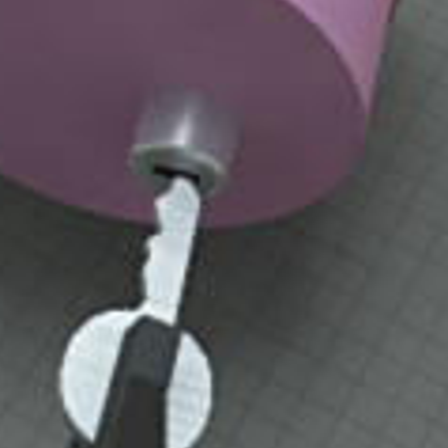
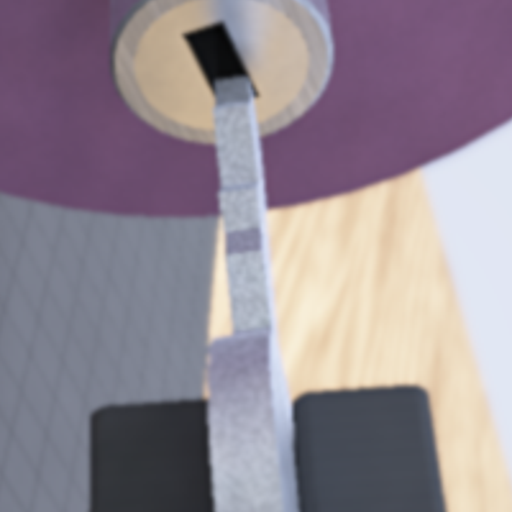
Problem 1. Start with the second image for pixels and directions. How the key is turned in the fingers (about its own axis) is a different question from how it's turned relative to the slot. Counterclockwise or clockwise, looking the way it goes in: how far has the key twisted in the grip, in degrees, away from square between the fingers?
counterclockwise, 5 degrees
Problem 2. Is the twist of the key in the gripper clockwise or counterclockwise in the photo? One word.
counterclockwise
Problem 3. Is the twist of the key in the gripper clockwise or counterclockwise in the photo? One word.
counterclockwise
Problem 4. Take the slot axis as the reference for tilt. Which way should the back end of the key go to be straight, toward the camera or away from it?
Toward the camera, by 2°.
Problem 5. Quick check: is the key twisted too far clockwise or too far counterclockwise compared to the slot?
clockwise
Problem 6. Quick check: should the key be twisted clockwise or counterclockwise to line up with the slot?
counterclockwise
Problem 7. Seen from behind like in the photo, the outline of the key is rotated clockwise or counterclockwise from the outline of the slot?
clockwise
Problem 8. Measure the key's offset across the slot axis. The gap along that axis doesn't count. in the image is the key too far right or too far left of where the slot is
too far right
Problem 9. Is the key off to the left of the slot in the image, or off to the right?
It's off to the right.
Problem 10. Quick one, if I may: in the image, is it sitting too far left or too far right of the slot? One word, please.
right
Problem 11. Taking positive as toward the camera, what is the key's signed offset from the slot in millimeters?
-1.0 mm
